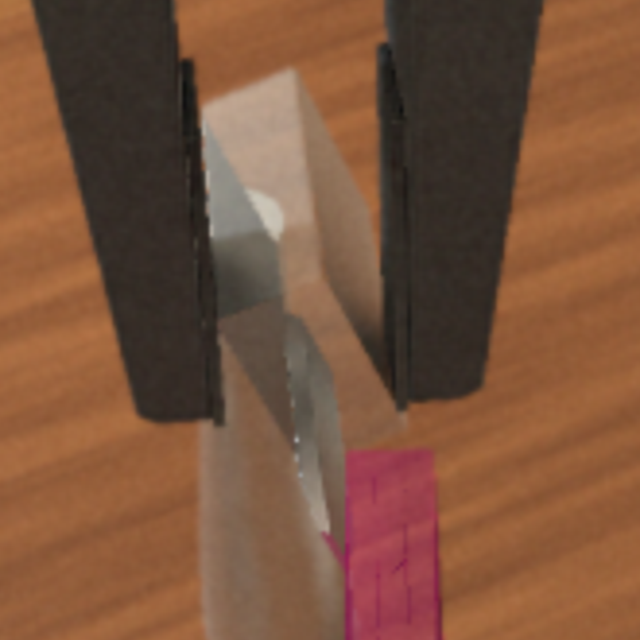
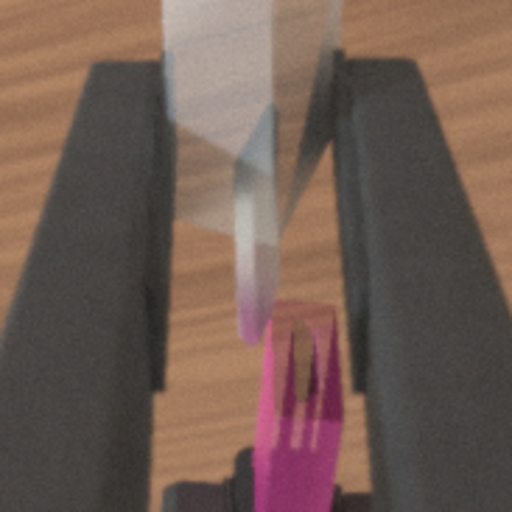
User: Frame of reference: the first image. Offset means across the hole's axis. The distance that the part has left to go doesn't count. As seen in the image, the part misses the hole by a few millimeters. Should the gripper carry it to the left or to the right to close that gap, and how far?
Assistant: To the right, 3.2 mm
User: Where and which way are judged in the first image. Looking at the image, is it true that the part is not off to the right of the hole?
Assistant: Yes
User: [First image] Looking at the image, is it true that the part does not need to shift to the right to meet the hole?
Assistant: No
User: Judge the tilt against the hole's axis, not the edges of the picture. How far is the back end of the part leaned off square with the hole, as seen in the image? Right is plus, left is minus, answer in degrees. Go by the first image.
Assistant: -5°
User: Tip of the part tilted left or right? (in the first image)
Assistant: Right
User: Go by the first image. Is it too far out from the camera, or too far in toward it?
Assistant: Too far out from the camera, 2.3 mm.
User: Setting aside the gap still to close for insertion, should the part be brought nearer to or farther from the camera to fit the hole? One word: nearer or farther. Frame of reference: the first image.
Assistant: nearer
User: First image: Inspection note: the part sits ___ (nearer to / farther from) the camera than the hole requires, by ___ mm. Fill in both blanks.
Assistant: Farther from, 2.3 mm
